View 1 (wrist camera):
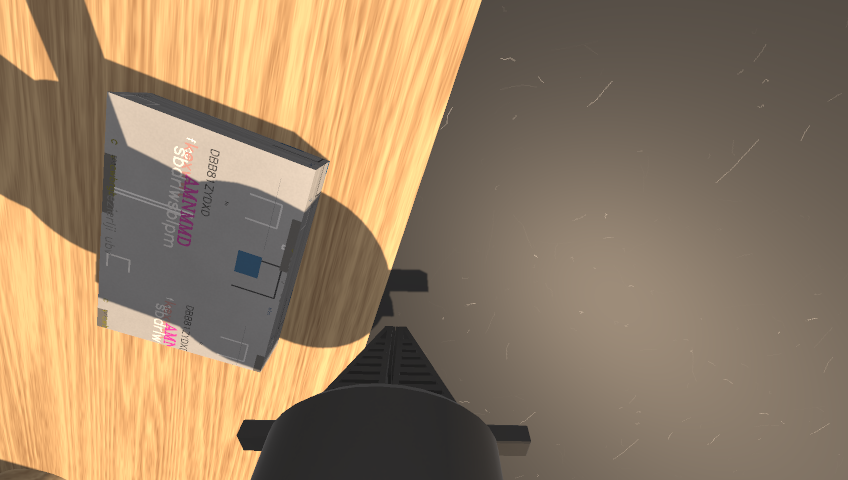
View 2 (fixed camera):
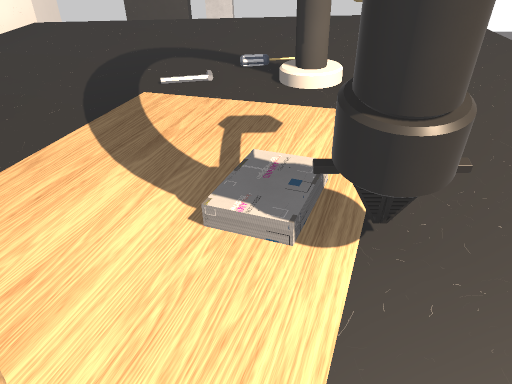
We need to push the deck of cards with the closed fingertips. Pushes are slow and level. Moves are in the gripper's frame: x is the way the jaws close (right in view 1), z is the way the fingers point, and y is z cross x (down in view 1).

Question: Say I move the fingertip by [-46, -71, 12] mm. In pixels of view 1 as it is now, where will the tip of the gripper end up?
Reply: [269, 168]

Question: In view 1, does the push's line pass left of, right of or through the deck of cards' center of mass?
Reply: Right of it

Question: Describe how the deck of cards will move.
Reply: It slides, and turns counterclockwise by about 25° (seen from above).
